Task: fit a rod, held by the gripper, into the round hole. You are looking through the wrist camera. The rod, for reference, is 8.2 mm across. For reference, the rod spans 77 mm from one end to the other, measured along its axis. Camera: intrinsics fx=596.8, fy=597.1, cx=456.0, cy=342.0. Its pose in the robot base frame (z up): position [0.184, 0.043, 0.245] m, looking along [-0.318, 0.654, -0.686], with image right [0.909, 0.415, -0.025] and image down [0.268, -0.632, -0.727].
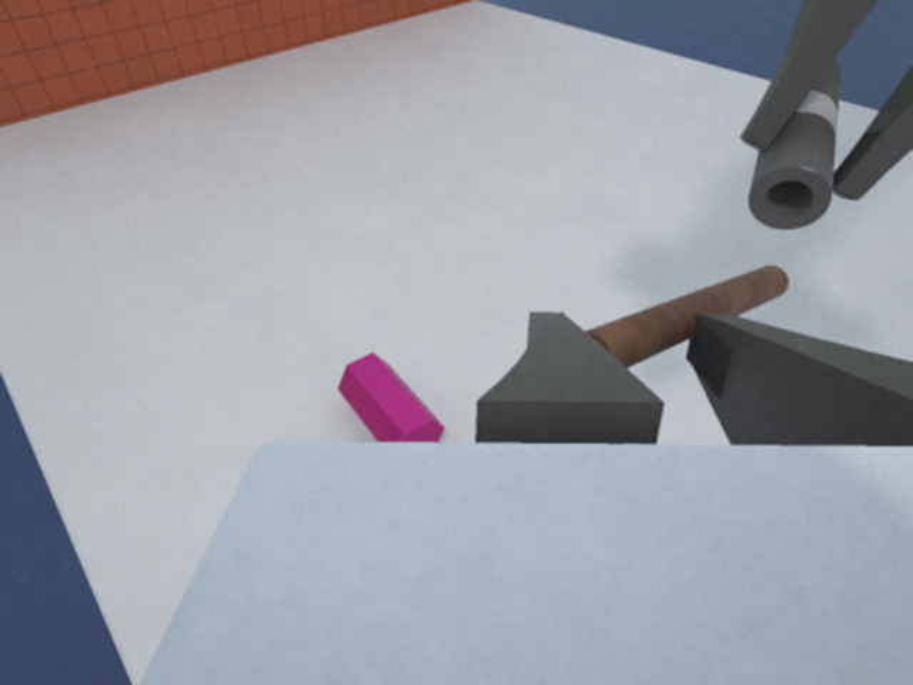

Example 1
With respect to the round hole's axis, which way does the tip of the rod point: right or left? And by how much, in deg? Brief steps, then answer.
Tip at [771, 281]
50 mm back along its center line: [674, 321]
If it were straight, that would be at [745, 445]
The difference has a component of 84.3 px left
At about 5.68 px/mm, that's 84.3 / 5.68 = 14.8 mm
Its rear end leans asin(14.8 / 50) = 17° that way, so its tip points right
=> 17° right
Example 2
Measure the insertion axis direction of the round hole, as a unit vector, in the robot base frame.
[0.00, 1.00, 0.10]
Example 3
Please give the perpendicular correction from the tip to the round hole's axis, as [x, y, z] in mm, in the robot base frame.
[-2.1, -1.5, 15.8]
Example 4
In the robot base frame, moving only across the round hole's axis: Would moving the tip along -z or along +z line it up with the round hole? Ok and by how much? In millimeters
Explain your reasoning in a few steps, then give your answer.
Move right ≈ 0.9 mm, along [0.98, -0.02, 0.19]
Move to the far side ≈ -16.0 mm, along [0.19, 0.09, -0.98]
z: 0.9 × 0.19 + -16.0 × -0.98 = 15.9 mm
=> 15.9 mm +z
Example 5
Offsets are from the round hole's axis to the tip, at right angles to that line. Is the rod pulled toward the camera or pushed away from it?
pushed
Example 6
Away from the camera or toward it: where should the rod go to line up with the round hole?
Toward it
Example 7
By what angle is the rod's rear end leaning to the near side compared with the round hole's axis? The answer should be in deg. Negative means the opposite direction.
29
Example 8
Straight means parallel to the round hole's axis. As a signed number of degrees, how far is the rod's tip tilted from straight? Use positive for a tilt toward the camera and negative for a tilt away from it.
-29°
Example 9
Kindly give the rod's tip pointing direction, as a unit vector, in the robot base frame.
[0.38, 0.87, -0.32]
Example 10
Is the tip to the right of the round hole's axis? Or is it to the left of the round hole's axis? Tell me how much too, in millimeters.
0.9 mm left
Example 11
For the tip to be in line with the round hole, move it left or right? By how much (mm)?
0.9 mm right
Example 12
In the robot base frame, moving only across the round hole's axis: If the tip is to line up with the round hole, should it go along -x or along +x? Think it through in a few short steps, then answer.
Move right ≈ 0.9 mm, along [0.98, -0.02, 0.19]
Move to the far side ≈ -16.0 mm, along [0.19, 0.09, -0.98]
x: 0.9 × 0.98 + -16.0 × 0.19 = -2.2 mm
=> -x
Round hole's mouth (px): [788, 199]
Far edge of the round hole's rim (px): [785, 217]
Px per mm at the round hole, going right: 4.8
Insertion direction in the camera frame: [0.41, -0.70, 0.59]
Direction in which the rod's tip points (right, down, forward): [0.71, -0.22, 0.67]
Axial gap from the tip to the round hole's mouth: 11.2 mm
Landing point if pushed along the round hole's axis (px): [775, 253]
